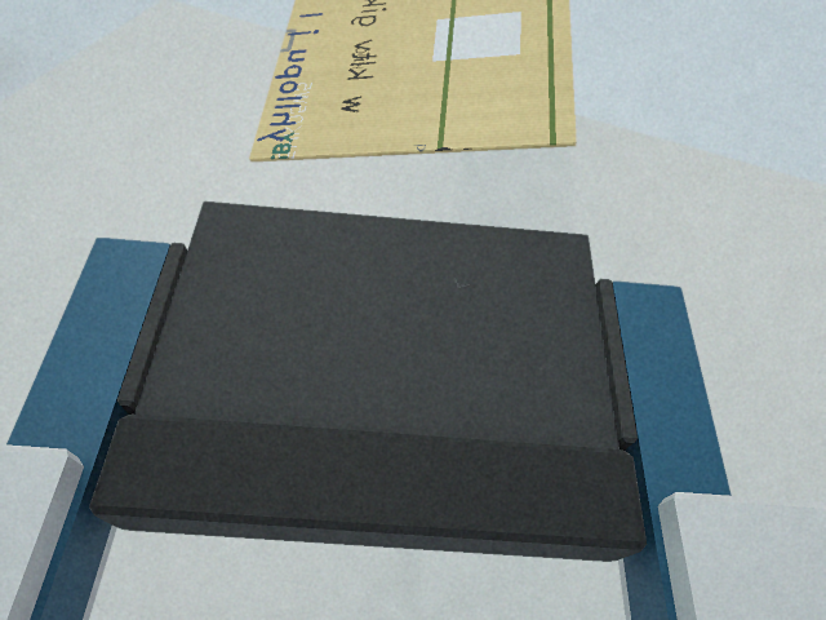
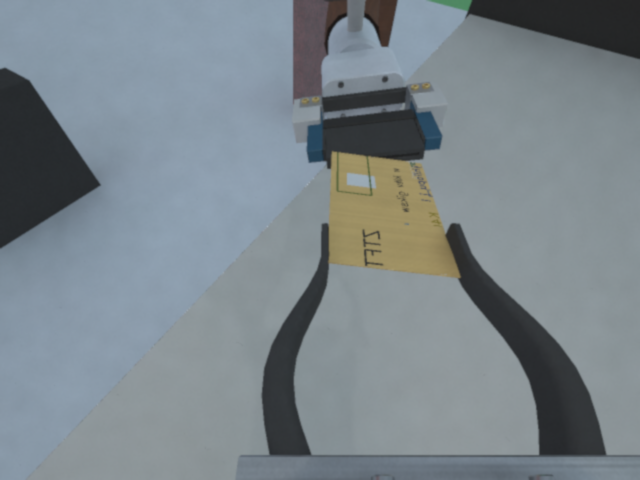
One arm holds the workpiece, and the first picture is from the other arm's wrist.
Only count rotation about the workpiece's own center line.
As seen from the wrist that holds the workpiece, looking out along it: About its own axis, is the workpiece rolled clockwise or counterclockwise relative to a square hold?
clockwise

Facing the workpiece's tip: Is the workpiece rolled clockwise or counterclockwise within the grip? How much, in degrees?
counterclockwise, 7°
